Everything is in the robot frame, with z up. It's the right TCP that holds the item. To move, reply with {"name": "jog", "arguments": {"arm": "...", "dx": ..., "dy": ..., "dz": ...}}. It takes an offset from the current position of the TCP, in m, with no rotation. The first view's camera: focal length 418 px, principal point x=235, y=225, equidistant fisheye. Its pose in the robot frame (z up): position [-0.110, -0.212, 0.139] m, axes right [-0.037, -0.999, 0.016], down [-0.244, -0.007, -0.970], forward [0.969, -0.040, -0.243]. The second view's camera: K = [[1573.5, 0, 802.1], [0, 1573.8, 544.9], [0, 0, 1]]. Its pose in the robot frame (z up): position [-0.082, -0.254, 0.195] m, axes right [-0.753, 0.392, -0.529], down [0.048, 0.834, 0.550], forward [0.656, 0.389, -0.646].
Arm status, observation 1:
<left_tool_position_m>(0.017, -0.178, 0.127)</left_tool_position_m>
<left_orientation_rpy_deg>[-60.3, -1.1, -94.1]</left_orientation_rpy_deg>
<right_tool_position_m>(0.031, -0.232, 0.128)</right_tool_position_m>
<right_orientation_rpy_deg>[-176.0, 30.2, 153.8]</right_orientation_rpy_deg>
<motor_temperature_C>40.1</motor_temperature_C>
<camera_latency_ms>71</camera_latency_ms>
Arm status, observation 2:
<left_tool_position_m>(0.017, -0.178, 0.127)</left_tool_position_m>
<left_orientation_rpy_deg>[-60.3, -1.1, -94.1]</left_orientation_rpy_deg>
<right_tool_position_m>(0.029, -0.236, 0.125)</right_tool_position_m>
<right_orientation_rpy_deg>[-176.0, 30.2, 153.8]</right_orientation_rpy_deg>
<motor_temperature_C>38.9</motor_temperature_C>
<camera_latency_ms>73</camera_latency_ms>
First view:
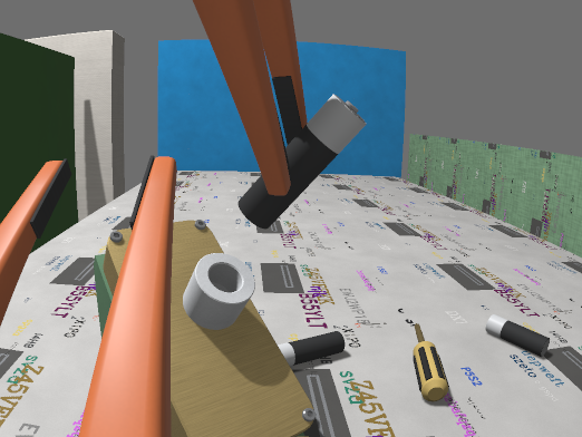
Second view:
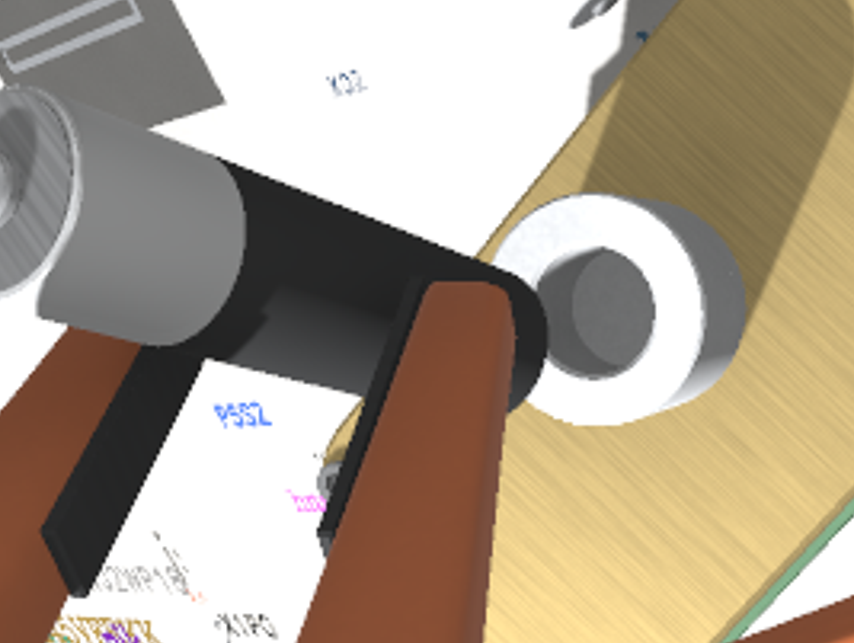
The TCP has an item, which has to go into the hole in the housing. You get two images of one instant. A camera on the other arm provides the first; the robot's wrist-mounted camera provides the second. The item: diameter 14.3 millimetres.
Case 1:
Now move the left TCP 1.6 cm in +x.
{"name": "jog", "arguments": {"arm": "left", "dx": 0.016, "dy": 0.000, "dz": 0.000}}
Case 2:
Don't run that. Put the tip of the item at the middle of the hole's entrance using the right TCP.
{"name": "jog", "arguments": {"arm": "right", "dx": 0.021, "dy": 0.009, "dz": -0.032}}
